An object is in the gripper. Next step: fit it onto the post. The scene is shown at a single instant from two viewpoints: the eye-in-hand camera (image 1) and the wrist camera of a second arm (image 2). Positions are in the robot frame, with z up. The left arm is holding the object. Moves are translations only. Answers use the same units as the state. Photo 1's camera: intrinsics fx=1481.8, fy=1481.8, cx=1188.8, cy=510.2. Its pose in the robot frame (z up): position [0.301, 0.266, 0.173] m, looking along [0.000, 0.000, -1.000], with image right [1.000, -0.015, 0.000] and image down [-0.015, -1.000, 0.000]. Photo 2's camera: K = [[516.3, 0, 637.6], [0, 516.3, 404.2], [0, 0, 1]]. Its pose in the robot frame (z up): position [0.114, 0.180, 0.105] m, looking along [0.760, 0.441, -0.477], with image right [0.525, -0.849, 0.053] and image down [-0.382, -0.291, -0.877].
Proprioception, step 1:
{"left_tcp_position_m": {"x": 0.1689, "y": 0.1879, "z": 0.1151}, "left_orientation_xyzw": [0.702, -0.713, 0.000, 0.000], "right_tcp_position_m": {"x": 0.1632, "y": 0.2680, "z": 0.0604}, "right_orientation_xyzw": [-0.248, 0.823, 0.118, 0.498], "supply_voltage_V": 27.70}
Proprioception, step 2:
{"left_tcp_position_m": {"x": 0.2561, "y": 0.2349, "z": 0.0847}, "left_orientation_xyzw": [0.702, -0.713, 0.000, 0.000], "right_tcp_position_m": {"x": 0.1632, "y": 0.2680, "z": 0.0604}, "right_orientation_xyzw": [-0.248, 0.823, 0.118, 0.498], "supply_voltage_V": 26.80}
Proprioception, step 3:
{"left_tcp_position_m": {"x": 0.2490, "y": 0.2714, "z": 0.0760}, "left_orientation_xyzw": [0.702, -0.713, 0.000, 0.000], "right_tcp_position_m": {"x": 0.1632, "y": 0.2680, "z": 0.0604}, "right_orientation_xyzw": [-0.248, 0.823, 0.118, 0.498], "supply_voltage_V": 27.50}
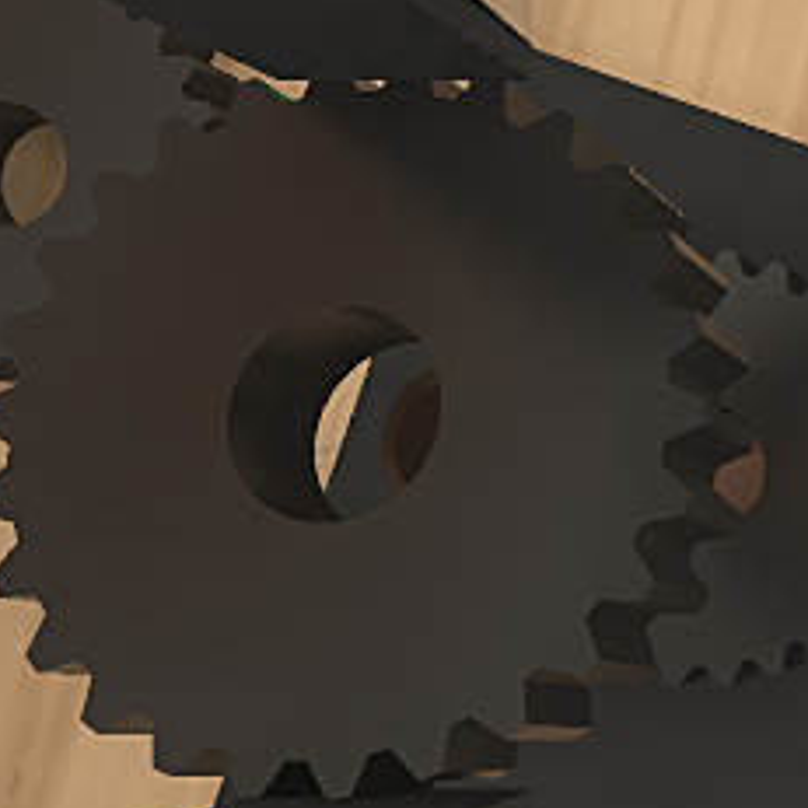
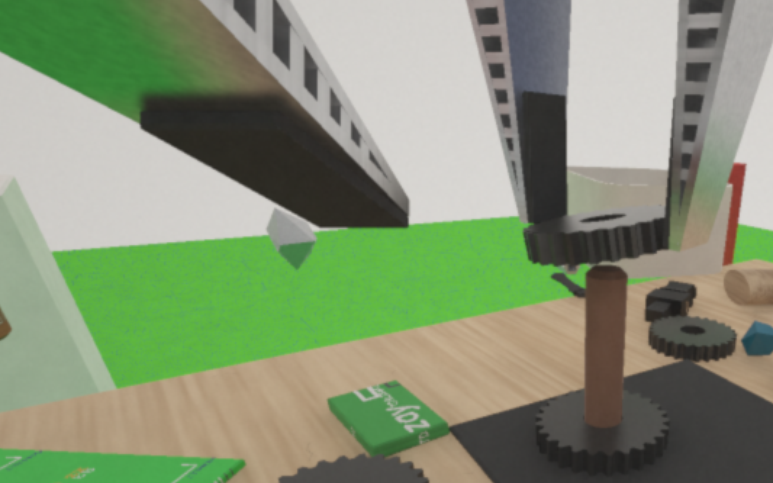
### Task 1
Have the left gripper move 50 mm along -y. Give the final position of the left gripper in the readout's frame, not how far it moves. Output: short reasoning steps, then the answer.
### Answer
Now at {"x": 0.2490, "y": 0.2714, "z": 0.0760}
Move by {"x": 0.0000, "y": -0.0500, "z": 0.0000}
x: 0.2490 + 0.0000 = 0.2490
y: 0.2714 - 0.0500 = 0.2214
z: 0.0760 + 0.0000 = 0.0760
So: {"x": 0.2490, "y": 0.2214, "z": 0.0760}
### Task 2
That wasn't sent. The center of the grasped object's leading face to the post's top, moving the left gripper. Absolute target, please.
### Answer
{"x": 0.2489, "y": 0.2713, "z": 0.0698}
